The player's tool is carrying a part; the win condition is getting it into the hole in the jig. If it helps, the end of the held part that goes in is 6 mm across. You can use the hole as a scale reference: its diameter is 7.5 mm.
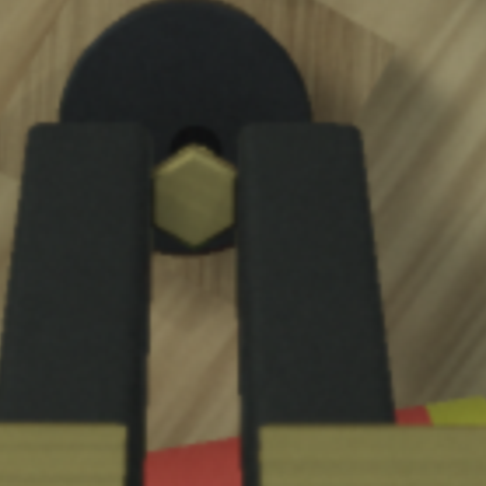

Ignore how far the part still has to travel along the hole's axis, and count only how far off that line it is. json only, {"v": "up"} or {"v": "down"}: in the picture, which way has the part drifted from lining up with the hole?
{"v": "up"}
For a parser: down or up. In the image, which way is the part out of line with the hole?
up
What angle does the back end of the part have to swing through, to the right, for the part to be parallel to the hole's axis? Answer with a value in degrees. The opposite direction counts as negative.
0.0
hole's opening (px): [195, 150]
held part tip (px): [194, 169]
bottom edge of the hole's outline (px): [195, 176]
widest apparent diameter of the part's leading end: 47 px
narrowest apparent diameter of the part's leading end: 47 px
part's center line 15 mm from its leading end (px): [194, 189]
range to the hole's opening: 21.0 cm
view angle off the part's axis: 8.3°
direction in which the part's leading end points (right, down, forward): [-0.01, -0.03, 1.00]
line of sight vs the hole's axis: 7.6°
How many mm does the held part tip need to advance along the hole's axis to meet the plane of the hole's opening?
Hard to tell when looking along the axis: probably 28 to 50 mm. A side view would help.
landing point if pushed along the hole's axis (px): [194, 138]
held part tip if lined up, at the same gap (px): [195, 184]
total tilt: 0.0°
